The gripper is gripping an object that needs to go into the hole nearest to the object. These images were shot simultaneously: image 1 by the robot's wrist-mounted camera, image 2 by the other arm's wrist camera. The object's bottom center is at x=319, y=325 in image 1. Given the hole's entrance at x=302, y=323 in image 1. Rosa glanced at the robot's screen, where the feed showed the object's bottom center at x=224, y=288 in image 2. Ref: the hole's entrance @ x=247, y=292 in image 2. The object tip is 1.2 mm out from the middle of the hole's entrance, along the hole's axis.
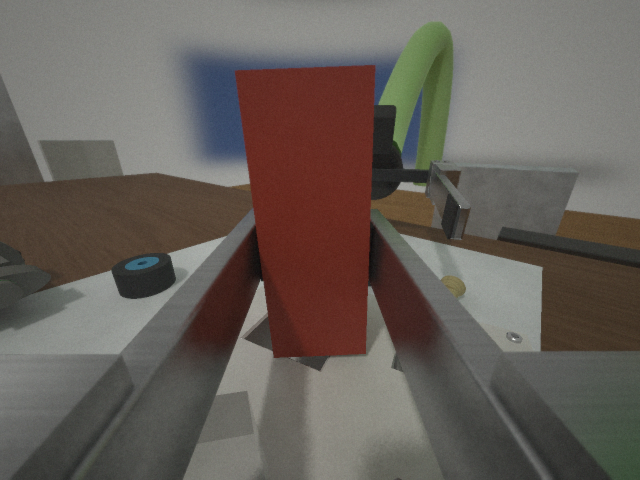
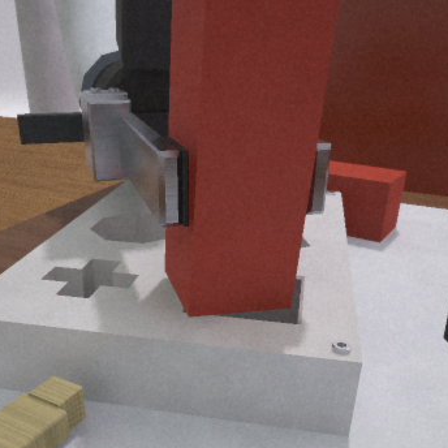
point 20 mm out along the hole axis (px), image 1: x=300, y=284
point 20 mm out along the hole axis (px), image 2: x=251, y=236
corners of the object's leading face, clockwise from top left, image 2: x=164, y=270, x=253, y=265, x=291, y=308, x=188, y=317
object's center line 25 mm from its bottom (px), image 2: x=230, y=217
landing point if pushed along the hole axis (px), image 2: x=224, y=291
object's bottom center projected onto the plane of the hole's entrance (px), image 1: x=319, y=327

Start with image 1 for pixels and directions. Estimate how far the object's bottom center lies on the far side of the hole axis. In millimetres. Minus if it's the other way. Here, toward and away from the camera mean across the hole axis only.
-2.7

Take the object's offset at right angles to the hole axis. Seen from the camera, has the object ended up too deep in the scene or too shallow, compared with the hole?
Too shallow

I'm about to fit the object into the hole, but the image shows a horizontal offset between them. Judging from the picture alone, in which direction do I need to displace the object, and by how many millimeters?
Left, 7.4 mm.

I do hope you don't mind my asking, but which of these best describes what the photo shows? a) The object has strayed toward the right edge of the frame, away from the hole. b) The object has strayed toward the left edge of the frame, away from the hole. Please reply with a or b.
a

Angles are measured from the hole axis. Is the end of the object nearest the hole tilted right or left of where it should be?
right

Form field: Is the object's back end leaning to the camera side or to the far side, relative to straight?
The back end leans 2° to the far side.

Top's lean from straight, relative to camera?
2° away from the camera.

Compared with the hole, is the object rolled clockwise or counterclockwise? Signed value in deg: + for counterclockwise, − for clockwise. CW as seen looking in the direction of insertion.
+27

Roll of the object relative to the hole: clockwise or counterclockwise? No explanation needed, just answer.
counterclockwise

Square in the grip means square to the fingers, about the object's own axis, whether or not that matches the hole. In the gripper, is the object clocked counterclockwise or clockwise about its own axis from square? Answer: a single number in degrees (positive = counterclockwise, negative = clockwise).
0
